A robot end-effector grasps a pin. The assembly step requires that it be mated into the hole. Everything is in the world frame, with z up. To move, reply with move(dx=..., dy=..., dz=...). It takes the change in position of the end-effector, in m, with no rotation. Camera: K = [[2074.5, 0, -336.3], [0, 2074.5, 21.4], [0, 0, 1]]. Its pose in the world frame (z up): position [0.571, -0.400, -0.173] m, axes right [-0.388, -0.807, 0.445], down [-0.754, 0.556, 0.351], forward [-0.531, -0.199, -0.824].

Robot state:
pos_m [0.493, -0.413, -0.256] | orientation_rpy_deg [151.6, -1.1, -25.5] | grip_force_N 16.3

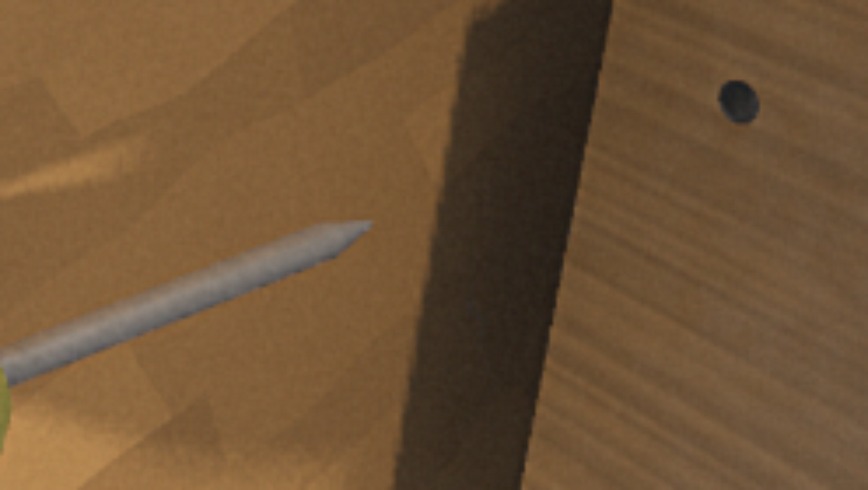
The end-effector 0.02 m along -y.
move(dx=0.000, dy=-0.020, dz=0.000)
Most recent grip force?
16.3 N
